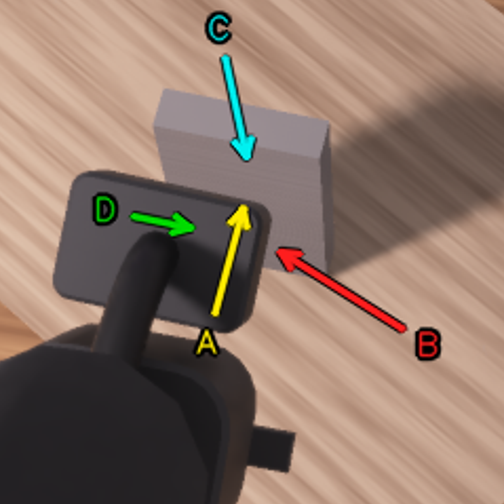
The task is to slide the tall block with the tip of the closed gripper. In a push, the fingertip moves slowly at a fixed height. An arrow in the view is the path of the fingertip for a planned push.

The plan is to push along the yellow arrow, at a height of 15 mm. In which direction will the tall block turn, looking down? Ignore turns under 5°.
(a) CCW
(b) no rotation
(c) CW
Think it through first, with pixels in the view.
The push goes from (215, 313) to (243, 208).
In the view, it goes mostly up.
The center of mass is at (250, 190). Projected to the push's height, it's at (256, 235).
The push's line passes left of the center of mass.
Pushing up, left of the center of mass, turns it clockwise.
Answer: c
